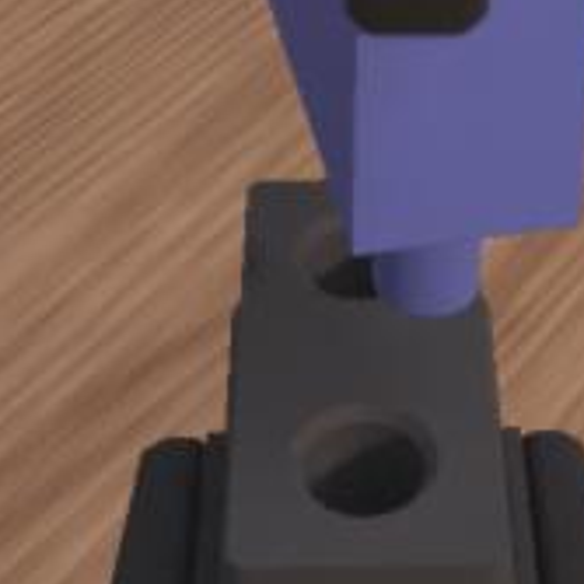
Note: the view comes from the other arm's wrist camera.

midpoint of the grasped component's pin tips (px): (390, 193)
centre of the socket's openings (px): (361, 349)
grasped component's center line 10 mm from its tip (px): (394, 61)
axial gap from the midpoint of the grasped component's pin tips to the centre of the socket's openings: 8.7 mm
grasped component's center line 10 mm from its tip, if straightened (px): (389, 63)
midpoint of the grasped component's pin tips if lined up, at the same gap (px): (360, 242)
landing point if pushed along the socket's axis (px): (391, 299)
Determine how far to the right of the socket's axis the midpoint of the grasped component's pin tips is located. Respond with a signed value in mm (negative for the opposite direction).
+1.9
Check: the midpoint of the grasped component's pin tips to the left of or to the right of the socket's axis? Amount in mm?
1.9 mm right
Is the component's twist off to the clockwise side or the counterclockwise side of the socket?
counterclockwise
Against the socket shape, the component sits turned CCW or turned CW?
CCW
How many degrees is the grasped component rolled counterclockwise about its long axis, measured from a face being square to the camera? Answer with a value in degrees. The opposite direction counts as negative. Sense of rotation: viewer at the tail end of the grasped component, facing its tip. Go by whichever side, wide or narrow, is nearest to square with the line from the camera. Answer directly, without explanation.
+14
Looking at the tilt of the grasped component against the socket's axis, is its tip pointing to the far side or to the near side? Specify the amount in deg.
1° to the near side
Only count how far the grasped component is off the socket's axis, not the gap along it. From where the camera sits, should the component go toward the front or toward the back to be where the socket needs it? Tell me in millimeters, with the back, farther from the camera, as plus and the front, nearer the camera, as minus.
-4.5 mm
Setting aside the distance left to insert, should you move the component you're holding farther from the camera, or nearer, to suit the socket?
Nearer
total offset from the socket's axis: 4.9 mm
